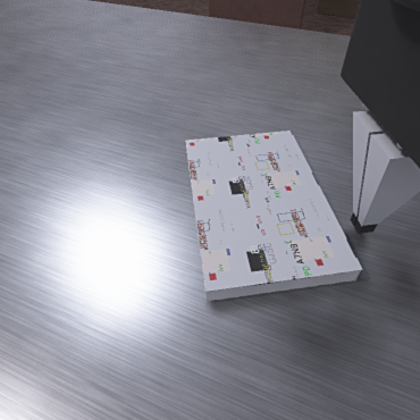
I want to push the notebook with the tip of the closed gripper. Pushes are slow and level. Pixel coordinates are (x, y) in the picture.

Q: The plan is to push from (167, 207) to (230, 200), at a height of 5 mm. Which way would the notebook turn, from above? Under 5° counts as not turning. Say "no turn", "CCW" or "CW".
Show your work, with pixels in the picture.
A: In the picture, it goes mostly right.
The center of mass is at (257, 198).
The push's line passes through the center of mass.
Pushing right, through the center of mass, slides it with almost no turn.
Answer: no turn
